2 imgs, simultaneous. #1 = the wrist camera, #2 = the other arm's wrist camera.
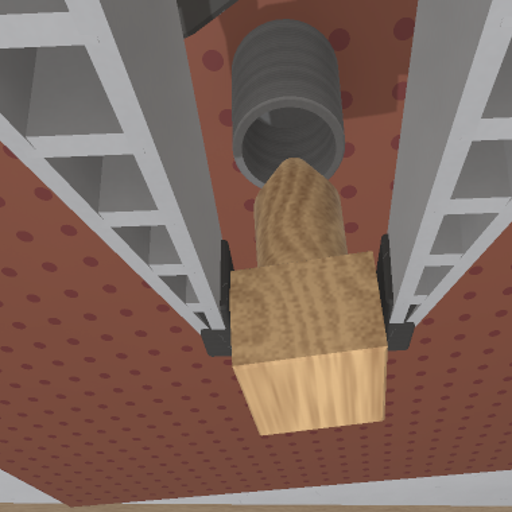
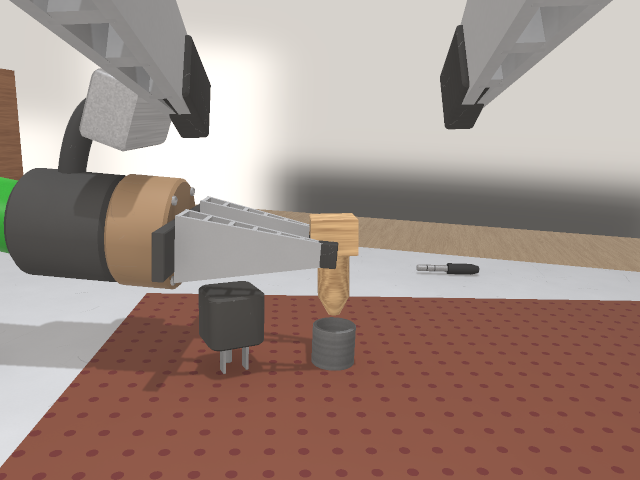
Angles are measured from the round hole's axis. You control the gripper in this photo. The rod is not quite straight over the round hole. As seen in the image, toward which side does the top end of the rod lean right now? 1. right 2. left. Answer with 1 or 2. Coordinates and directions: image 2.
2
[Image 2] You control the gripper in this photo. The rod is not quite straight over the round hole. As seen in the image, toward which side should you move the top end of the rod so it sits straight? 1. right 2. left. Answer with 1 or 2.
1
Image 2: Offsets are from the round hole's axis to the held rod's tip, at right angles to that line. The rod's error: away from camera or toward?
Away from the camera.
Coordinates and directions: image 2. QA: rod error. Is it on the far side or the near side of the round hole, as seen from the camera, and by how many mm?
Far side, 0.7 mm
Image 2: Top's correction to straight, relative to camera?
1.8° toward the camera.
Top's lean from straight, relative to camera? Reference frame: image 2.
1.8° away from the camera.
